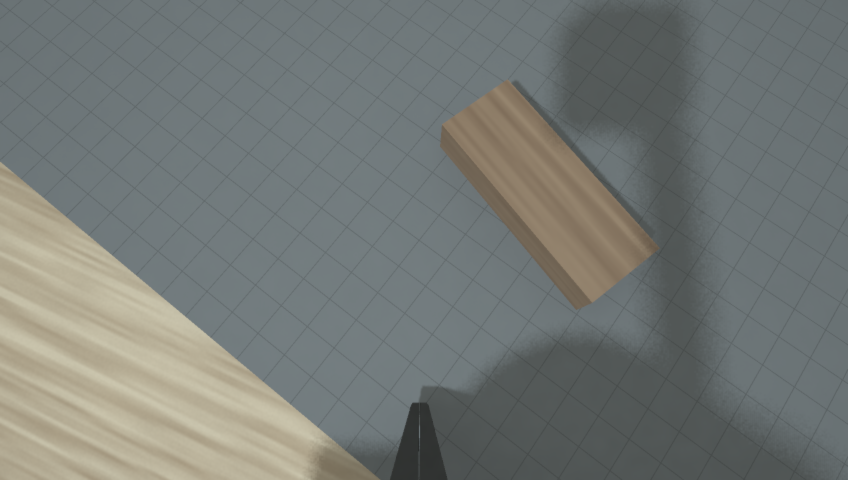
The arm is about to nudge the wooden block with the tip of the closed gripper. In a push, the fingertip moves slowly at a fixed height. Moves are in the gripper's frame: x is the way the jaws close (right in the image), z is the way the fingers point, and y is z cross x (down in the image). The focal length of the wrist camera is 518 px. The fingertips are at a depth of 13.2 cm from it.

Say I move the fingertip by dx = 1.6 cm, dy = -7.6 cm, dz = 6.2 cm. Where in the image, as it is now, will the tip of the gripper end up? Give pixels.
(477, 71)

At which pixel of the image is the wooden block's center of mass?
(541, 193)

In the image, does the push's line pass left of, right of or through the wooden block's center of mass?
Left of it

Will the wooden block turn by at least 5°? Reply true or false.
true

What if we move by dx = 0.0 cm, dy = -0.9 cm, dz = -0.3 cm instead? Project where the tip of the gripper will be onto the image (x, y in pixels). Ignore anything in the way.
(419, 390)

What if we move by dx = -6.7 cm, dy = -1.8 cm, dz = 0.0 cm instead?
(142, 346)
